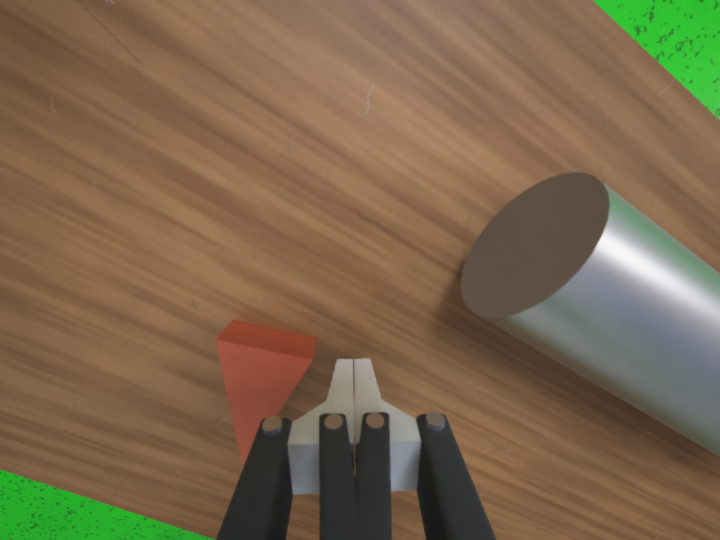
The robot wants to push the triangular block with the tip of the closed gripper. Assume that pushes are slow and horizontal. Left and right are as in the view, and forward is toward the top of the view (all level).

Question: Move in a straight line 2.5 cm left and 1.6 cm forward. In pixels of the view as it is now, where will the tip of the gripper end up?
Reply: [278, 340]

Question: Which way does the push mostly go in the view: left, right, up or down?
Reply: left

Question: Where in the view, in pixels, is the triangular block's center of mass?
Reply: [262, 379]

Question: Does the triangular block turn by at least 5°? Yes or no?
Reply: Yes
